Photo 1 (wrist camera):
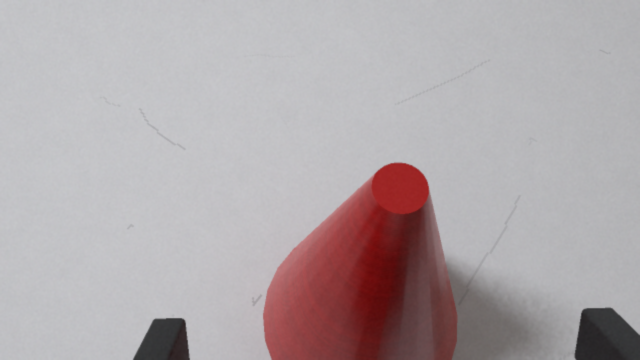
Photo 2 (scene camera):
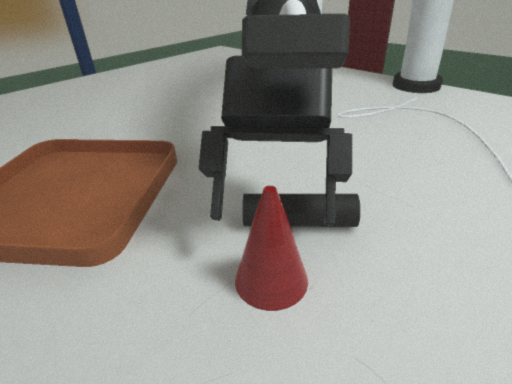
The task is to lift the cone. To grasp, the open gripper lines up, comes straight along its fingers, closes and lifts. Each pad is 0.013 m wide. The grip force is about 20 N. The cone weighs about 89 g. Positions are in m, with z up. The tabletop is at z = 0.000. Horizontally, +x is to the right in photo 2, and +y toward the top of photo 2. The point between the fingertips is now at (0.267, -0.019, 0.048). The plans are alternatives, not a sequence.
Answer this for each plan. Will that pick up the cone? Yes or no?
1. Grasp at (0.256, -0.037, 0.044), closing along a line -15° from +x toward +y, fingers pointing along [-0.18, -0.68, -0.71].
Yes
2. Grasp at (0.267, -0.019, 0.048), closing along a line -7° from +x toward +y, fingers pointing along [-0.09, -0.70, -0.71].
No
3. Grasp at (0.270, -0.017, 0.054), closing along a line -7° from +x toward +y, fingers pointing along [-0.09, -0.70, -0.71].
No
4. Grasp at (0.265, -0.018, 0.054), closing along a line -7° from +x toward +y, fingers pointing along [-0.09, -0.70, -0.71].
No
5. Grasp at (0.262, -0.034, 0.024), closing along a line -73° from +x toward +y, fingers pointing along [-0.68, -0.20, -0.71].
Yes
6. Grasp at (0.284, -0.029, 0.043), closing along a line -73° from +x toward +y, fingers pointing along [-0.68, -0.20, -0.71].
No
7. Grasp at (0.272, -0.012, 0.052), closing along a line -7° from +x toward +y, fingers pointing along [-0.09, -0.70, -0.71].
No
